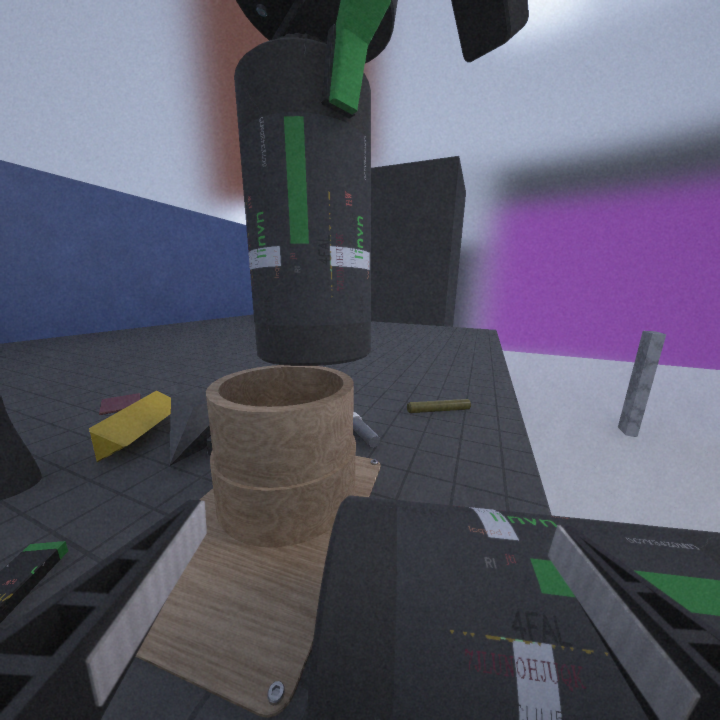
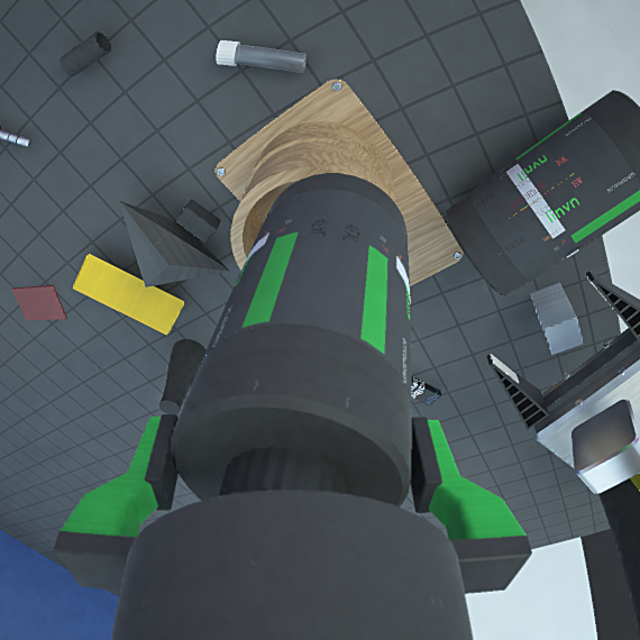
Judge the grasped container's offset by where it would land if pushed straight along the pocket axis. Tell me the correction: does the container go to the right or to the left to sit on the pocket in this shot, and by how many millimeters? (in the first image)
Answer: To the left, 19 millimeters
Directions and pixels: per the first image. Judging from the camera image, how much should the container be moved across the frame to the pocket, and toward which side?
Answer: 19 mm toward the left
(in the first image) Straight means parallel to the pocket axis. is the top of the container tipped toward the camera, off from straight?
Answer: no
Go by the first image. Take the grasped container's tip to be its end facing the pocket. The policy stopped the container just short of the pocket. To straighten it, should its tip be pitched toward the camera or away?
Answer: Its tip should be pitched away from the camera.
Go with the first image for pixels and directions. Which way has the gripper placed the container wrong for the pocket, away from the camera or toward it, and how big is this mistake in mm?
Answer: Toward the camera, 5 mm.
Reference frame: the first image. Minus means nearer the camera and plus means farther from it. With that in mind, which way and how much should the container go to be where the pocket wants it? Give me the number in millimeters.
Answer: +5 mm
